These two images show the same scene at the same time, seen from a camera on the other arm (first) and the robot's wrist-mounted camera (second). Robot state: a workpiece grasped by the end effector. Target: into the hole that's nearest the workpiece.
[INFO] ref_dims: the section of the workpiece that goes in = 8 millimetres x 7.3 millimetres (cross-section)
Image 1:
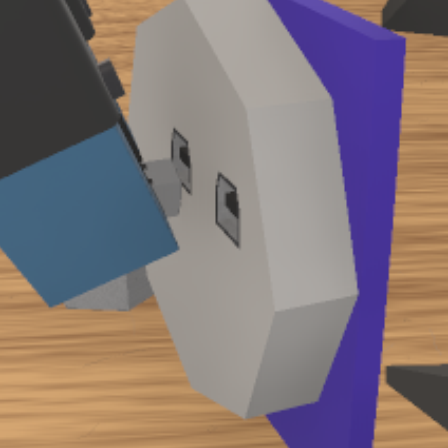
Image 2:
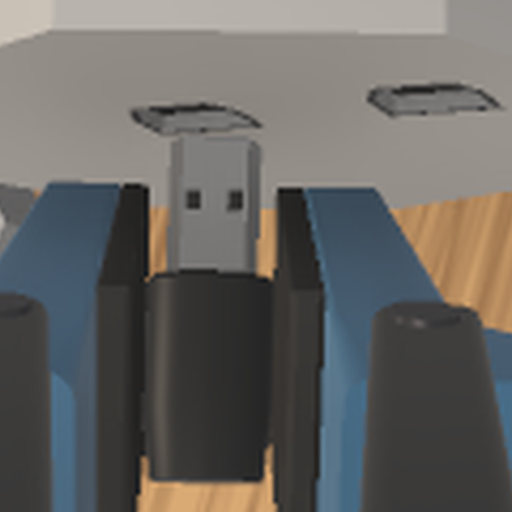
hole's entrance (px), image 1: (181, 159)
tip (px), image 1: (174, 184)
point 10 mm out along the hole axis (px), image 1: (124, 168)
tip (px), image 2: (216, 144)
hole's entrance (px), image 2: (190, 118)
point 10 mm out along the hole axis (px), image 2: (187, 232)
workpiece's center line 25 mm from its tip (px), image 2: (207, 428)
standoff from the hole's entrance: 1.5 mm
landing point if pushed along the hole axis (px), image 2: (216, 128)
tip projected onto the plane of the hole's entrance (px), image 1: (182, 183)
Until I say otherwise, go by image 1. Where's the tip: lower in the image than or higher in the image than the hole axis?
lower
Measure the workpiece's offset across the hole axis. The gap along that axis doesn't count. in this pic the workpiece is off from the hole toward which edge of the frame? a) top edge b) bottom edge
b
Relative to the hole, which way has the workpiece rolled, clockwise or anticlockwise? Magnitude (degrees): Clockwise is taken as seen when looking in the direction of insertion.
clockwise, 24°
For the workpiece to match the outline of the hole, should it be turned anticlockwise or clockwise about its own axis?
anticlockwise
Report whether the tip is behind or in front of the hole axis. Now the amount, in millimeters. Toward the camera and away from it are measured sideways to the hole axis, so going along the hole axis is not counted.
behind, 1.0 mm
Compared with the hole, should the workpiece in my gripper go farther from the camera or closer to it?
It should go closer to the camera.
